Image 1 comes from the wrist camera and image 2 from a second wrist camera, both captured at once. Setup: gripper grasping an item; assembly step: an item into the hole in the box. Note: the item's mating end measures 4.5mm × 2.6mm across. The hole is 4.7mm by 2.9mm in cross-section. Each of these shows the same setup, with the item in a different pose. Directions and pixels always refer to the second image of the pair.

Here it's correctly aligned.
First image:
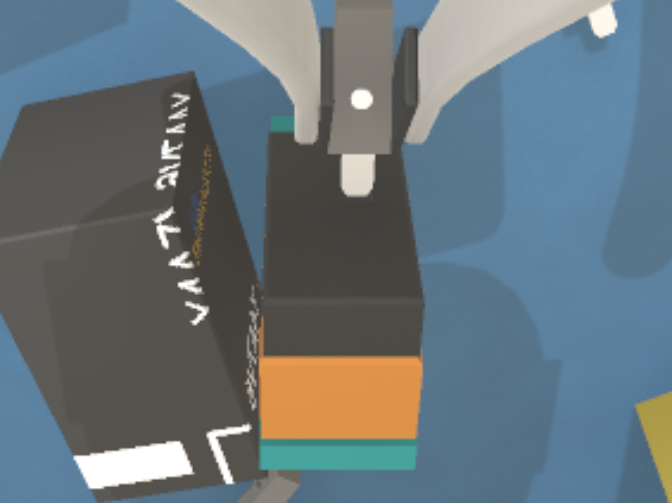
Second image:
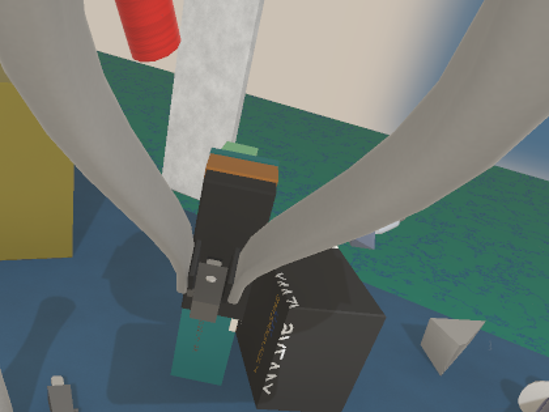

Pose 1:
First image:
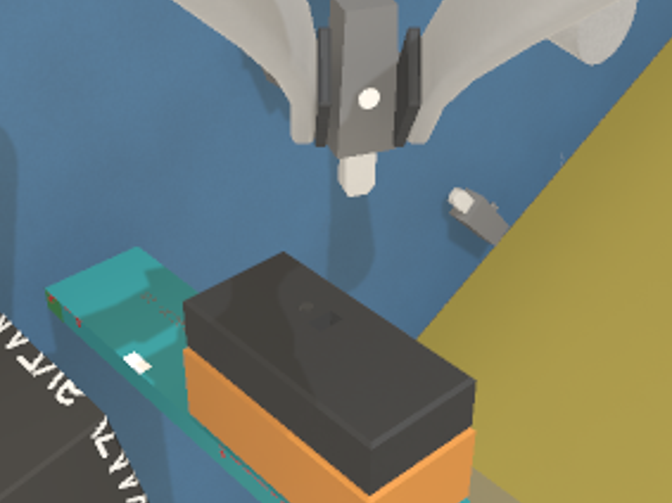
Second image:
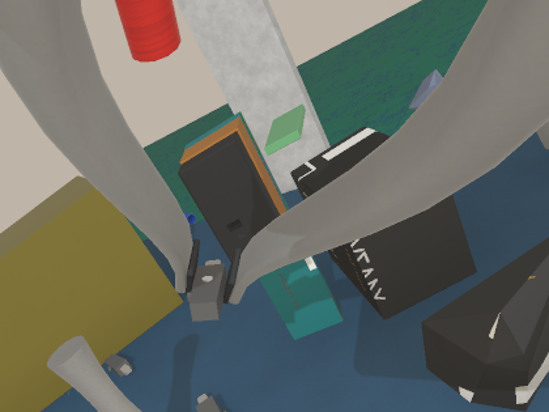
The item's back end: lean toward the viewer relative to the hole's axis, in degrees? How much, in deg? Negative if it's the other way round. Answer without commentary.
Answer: 2

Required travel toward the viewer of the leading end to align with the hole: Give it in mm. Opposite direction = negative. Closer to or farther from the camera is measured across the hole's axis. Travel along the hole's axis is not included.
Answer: 3.8

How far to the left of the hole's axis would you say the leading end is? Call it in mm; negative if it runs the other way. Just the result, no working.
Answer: 4.8
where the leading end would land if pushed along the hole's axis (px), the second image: (219,234)
